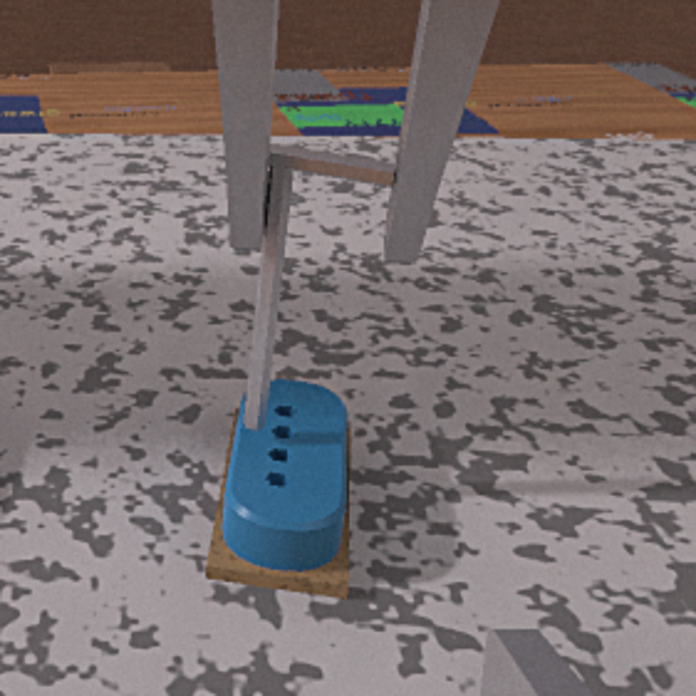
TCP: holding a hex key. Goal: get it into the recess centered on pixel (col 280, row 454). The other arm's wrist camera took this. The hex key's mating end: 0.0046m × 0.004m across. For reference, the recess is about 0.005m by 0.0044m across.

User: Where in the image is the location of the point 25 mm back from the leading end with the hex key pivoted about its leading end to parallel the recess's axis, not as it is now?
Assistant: (263, 319)

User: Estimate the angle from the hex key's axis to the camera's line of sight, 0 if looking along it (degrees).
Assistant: 57°

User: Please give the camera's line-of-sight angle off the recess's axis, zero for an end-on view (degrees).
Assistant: 55°

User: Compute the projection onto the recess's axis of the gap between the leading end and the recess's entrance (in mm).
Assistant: 3.5 mm

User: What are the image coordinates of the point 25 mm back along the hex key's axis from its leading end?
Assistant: (265, 319)

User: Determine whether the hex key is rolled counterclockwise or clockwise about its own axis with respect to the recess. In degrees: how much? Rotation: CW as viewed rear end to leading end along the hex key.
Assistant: Hard to tell from this view: probably between 43° clockwise and 3° counterclockwise. I'd look again from closer, or from another side.

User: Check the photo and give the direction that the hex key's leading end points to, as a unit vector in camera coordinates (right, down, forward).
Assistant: [-0.03, 0.88, 0.47]

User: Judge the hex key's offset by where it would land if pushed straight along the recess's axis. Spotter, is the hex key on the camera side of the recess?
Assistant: No

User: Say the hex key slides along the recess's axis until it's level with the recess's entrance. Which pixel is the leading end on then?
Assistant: (252, 439)

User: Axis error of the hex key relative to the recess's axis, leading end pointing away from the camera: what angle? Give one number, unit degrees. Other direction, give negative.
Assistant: 0
